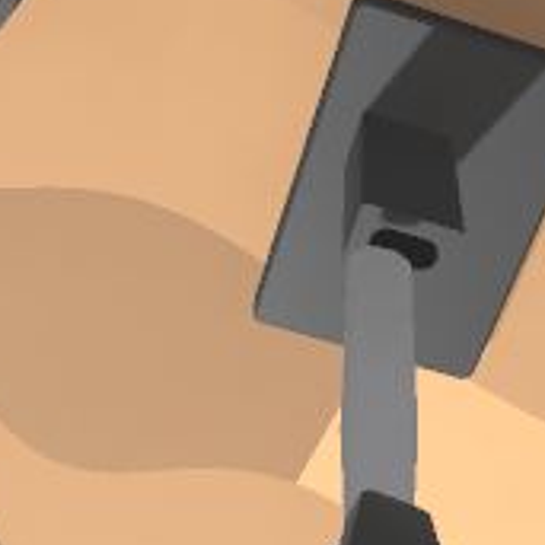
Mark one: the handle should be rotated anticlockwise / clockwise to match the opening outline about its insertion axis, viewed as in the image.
clockwise
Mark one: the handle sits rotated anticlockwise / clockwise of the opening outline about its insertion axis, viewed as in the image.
anticlockwise
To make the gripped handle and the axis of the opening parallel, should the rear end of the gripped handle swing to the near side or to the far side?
Far side
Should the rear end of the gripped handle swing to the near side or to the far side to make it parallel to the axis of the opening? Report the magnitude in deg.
3 degrees to the far side
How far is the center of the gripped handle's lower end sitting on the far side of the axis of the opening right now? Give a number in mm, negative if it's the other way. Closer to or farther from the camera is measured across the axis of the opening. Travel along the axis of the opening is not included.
-1.7
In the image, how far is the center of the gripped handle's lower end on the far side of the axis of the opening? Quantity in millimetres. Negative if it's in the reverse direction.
-1.7
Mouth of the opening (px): (403, 249)
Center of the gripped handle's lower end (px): (380, 254)
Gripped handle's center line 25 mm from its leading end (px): (379, 327)
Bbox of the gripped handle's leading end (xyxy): [361, 245, 398, 263]
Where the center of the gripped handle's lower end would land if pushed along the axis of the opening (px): (379, 241)
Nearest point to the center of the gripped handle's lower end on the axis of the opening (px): (404, 263)
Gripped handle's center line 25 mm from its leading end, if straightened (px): (381, 334)
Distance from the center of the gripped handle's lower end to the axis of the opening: 4.2 mm
